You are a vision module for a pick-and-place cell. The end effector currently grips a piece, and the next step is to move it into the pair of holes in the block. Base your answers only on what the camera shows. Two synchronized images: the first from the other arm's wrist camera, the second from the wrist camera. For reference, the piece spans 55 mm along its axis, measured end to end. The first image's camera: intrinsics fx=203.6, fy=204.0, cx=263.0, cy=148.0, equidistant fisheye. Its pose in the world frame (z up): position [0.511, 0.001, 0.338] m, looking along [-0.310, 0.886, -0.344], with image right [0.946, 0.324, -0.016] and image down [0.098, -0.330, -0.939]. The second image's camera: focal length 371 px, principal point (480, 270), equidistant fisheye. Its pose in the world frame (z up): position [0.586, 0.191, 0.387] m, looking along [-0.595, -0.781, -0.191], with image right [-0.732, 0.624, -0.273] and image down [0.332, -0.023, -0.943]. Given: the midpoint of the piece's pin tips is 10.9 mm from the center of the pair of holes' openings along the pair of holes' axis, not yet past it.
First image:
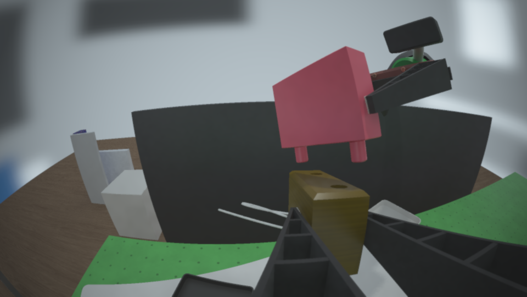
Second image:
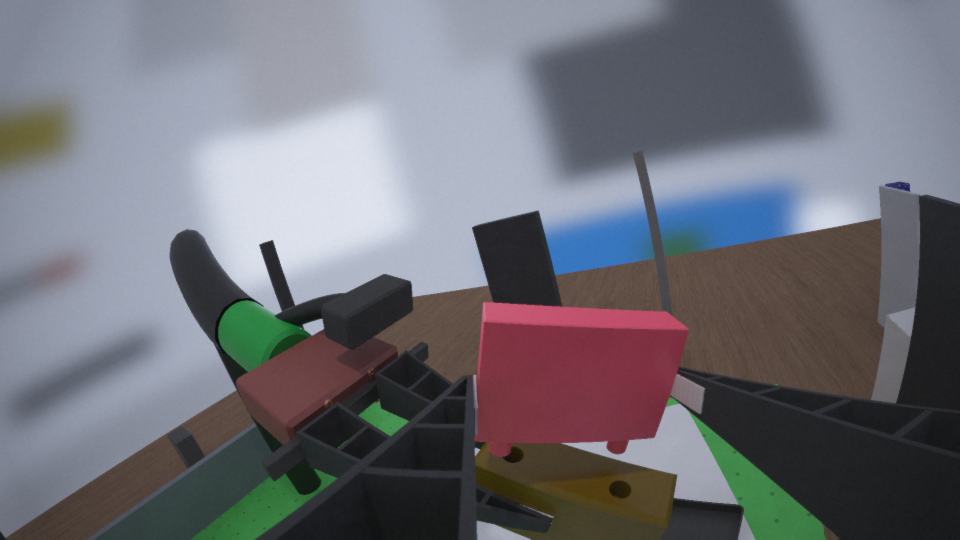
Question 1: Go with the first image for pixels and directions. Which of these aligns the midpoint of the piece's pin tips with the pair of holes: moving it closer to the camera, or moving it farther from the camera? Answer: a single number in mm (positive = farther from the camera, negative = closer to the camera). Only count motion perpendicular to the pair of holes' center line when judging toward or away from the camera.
4

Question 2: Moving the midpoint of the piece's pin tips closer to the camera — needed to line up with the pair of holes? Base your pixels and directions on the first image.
no

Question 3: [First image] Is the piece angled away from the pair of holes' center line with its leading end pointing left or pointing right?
right

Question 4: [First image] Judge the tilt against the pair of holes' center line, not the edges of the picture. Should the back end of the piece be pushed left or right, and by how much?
Right, 8.1°

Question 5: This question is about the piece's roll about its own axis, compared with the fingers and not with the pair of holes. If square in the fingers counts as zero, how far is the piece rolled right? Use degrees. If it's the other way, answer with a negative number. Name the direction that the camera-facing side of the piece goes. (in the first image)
-0.9

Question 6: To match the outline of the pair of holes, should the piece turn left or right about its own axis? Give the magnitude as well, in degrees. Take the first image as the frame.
29.2° left

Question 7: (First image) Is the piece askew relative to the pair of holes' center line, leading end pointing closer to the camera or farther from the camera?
farther

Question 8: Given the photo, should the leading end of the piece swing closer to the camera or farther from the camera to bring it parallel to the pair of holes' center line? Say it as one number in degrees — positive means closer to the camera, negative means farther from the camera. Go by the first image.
2.7
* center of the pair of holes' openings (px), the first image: (325, 179)
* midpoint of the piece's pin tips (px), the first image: (327, 161)
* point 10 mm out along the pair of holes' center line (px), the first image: (326, 162)
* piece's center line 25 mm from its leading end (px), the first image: (321, 118)
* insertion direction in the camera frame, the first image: [0.00, 1.00, 0.02]
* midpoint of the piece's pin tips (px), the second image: (559, 451)
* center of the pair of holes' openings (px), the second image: (565, 472)
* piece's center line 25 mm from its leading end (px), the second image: (572, 397)
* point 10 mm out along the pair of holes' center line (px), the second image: (569, 457)
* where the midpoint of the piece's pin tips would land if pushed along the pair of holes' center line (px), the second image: (556, 468)
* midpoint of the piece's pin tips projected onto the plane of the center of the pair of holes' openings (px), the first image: (326, 180)

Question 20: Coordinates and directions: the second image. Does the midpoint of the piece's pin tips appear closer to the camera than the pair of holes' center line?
no
